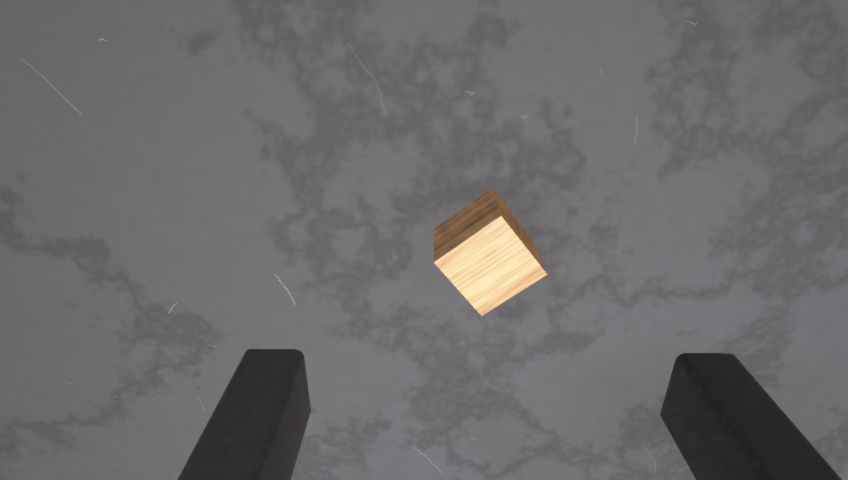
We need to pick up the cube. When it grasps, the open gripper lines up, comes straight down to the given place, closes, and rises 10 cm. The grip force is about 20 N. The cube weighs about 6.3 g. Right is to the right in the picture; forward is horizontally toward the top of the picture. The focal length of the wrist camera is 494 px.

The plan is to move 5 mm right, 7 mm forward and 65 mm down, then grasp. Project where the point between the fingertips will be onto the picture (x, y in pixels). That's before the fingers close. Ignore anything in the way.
(481, 203)

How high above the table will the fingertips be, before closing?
8 mm

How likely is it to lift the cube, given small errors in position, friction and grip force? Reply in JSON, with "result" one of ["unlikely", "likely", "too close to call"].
{"result": "unlikely"}
